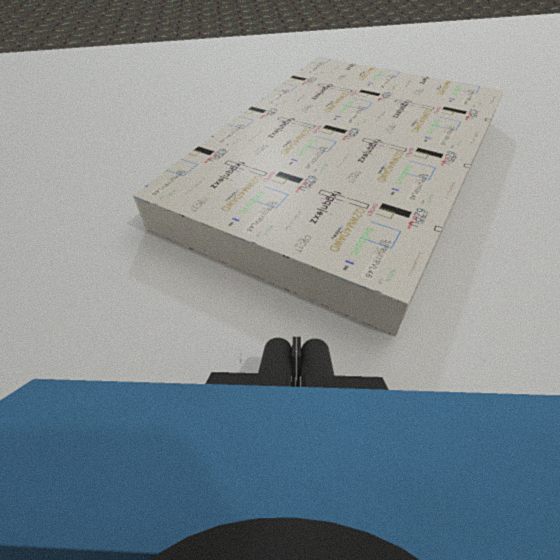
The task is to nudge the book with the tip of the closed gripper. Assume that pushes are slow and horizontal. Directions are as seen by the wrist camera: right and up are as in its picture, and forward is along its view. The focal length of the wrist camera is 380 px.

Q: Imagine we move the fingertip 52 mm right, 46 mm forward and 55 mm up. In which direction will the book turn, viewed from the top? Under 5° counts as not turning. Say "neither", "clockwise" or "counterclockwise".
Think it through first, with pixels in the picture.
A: The push goes from [296, 350] to [394, 224].
In the picture, it goes mostly up.
The center of mass is at [344, 152]. Projected to the push's height, it's at [344, 147].
The push's line passes right of the center of mass.
Pushing up, right of the center of mass, turns it counterclockwise.
Answer: counterclockwise
